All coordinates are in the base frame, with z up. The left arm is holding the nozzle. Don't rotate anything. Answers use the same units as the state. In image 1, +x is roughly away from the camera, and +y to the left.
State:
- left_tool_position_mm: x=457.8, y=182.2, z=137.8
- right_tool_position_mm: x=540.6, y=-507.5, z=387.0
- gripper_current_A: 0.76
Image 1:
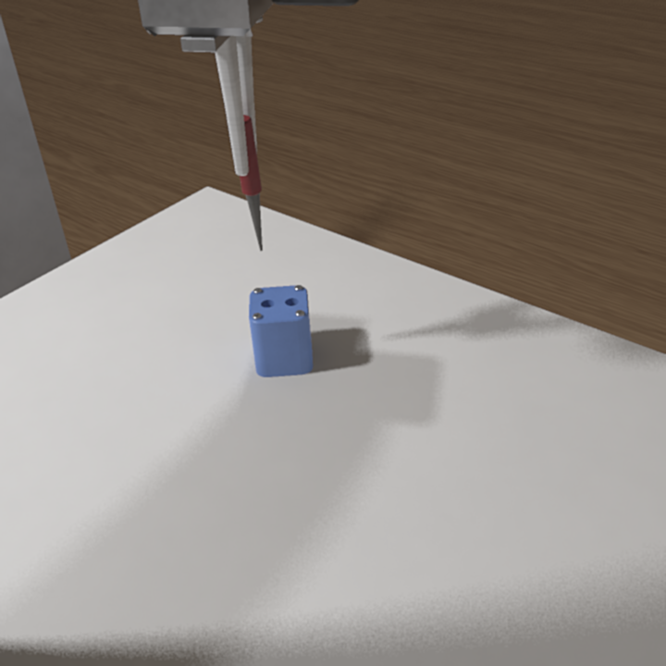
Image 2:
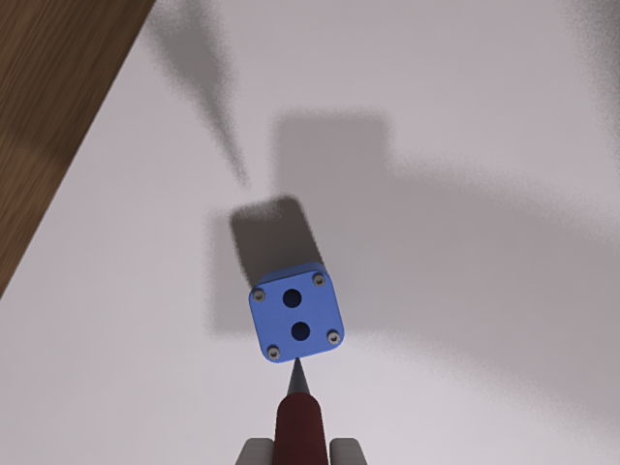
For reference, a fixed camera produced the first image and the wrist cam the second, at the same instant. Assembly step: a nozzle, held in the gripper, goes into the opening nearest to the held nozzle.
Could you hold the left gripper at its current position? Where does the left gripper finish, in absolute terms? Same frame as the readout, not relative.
x=457.8, y=182.2, z=137.8
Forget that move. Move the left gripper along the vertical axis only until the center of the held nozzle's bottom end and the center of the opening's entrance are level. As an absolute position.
x=457.8, y=182.2, z=99.3
